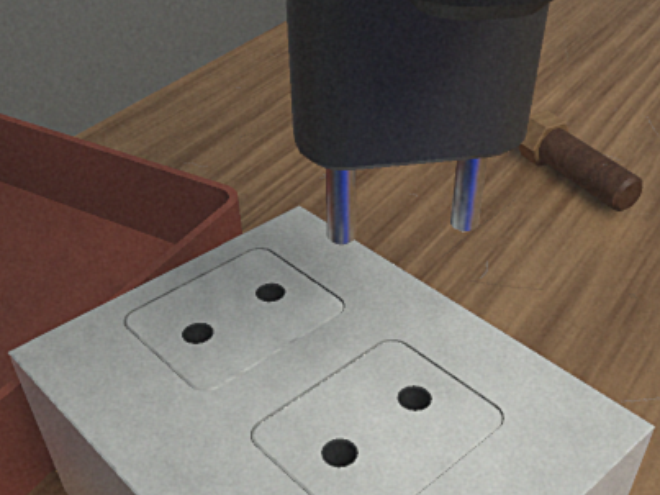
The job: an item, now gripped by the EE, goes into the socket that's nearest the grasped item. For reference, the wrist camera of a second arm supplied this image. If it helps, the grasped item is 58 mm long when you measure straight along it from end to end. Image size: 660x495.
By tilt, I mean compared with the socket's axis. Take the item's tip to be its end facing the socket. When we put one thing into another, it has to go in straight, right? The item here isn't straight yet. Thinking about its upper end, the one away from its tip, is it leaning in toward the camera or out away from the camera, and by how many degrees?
In toward the camera, 2 degrees.
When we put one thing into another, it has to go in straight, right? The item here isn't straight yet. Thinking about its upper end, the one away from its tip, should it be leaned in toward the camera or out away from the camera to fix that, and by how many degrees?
Out away from the camera, 2 degrees.
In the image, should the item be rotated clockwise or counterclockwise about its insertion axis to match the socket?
counterclockwise
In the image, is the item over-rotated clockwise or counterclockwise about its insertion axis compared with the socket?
clockwise
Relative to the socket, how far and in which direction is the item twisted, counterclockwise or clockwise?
It's twisted 33° clockwise.
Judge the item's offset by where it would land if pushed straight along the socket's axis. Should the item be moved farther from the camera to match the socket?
No
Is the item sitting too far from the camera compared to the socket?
Yes
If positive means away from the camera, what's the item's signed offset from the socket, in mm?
+5 mm
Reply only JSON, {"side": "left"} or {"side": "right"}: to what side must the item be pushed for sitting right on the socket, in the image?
{"side": "left"}
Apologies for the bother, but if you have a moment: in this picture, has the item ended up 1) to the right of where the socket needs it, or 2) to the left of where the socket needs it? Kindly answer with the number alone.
1
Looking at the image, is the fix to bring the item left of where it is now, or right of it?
The fix is to bring it left.
